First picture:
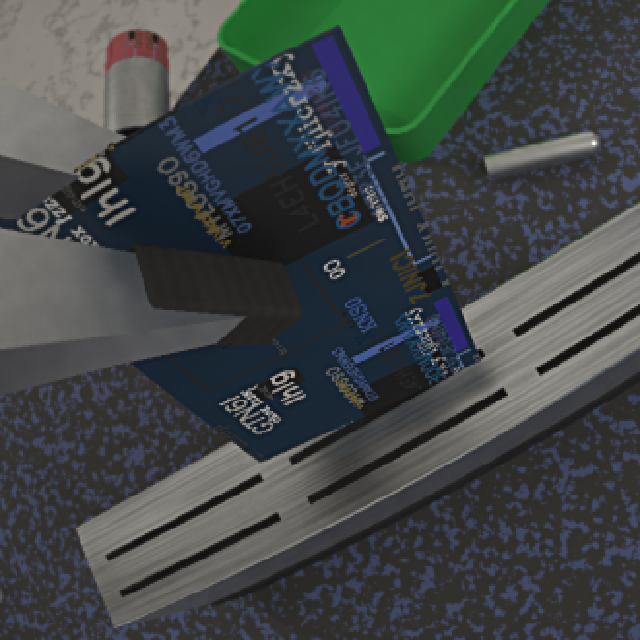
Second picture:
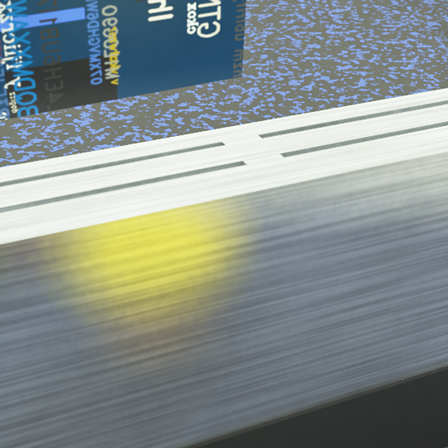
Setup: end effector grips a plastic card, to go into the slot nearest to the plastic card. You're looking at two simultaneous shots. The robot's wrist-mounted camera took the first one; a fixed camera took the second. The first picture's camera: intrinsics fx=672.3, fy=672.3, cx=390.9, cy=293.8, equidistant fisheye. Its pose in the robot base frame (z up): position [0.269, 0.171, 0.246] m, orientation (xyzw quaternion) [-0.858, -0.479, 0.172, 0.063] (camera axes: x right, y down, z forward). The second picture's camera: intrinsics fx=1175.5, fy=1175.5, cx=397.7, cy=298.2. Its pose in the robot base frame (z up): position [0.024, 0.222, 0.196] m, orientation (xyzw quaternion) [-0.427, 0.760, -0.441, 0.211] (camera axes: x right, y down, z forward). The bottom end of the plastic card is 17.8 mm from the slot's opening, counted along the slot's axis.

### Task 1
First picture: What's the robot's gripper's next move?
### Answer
Tilt the plastic card's tail end 14 deg toward the bottom of the picture and 11 deg toward the viewer, pivoting on its tip. Twist it 3 deg anticlockwise, as seen from its tail end. Move the plastic card 2 mm toward the top of the picture and 2 mm away from the viewer. Then slide it straight in.
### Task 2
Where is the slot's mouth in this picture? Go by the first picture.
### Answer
(384, 409)
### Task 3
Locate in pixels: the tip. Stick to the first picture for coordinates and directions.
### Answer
(368, 412)
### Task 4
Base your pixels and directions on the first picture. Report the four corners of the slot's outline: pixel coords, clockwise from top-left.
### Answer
(288, 457), (480, 348), (485, 356), (292, 465)
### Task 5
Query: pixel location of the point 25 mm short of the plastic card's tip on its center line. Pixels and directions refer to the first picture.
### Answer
(324, 360)
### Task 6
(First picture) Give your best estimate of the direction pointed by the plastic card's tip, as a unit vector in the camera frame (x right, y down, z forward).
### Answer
[0.29, 0.53, 0.79]
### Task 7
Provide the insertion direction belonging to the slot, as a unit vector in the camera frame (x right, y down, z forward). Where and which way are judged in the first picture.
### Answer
[0.23, 0.27, 0.93]
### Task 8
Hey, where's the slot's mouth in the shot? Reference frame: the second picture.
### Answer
(121, 186)
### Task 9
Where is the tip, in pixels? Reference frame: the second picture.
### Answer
(112, 99)
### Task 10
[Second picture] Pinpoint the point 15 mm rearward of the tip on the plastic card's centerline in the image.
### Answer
(109, 36)
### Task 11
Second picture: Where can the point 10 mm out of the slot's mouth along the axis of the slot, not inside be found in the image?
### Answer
(117, 141)
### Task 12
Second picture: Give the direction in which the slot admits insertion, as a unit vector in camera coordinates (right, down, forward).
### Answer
[-0.06, 0.85, 0.52]
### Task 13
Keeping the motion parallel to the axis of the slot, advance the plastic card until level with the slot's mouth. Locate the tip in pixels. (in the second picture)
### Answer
(118, 180)
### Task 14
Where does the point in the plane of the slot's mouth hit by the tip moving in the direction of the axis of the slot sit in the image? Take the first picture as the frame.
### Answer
(387, 420)
